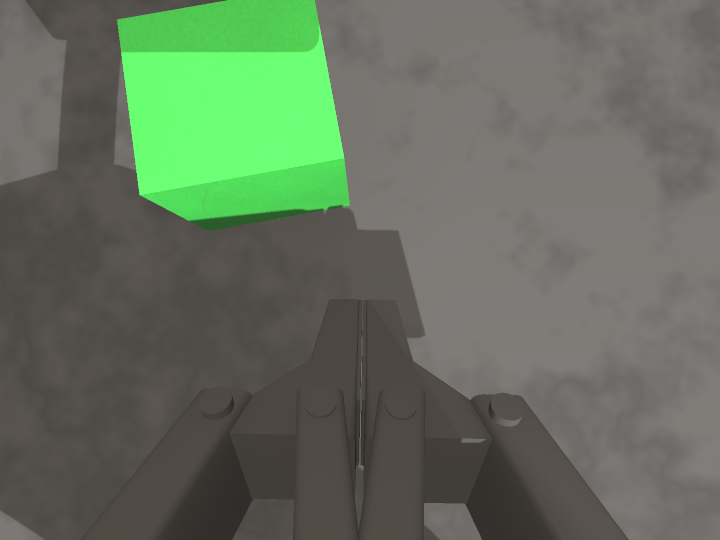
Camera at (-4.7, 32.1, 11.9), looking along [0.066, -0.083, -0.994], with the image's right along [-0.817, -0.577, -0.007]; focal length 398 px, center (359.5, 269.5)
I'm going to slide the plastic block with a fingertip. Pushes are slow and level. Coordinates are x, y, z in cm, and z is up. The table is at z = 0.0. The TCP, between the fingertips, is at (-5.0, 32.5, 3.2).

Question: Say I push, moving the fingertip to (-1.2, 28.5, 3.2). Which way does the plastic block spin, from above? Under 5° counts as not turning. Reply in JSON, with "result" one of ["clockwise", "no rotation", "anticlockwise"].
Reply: {"result": "anticlockwise"}
